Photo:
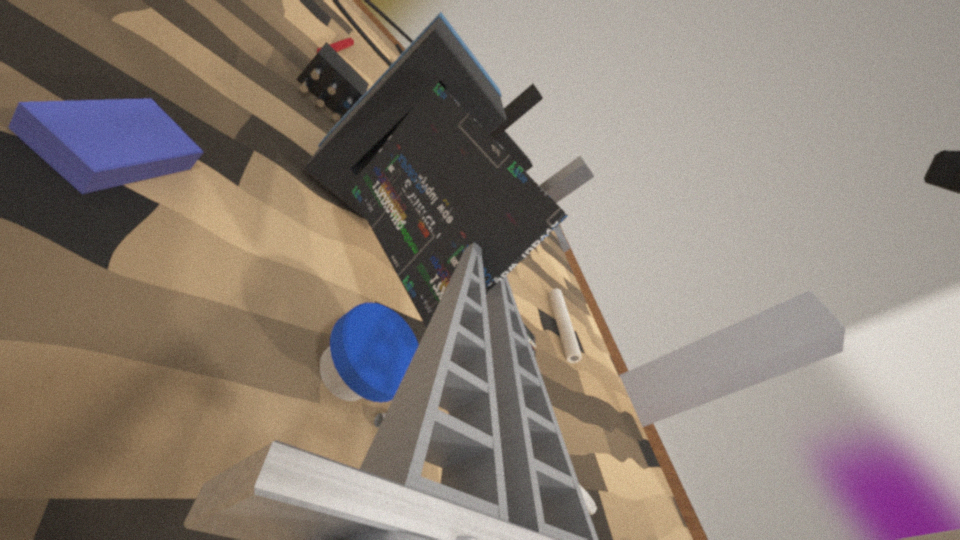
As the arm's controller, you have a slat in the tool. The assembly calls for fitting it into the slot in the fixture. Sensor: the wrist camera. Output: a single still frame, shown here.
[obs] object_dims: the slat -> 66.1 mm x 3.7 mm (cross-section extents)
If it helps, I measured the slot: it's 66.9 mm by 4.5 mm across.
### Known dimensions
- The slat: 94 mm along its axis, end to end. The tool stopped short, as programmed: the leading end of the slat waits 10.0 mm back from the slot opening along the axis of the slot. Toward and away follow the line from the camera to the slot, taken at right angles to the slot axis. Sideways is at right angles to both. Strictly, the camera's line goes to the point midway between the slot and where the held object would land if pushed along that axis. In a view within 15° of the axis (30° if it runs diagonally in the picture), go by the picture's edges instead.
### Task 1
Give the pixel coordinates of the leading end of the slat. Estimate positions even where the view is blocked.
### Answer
(392, 138)
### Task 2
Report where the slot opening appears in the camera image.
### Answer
(395, 131)
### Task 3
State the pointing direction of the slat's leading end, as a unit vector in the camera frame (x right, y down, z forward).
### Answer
[-0.50, -0.71, 0.50]
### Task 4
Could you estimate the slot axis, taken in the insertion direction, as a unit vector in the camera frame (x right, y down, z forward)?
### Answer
[-0.04, -0.64, 0.77]
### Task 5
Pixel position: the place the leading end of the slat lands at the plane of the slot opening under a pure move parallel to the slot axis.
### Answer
(395, 131)
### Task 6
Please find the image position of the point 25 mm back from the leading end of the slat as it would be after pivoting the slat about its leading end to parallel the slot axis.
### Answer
(384, 160)
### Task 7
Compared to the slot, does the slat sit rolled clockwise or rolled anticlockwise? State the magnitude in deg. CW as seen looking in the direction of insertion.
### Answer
anticlockwise, 2°
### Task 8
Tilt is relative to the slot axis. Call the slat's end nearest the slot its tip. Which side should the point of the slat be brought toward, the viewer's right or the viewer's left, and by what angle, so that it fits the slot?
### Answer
The viewer's right, 32°
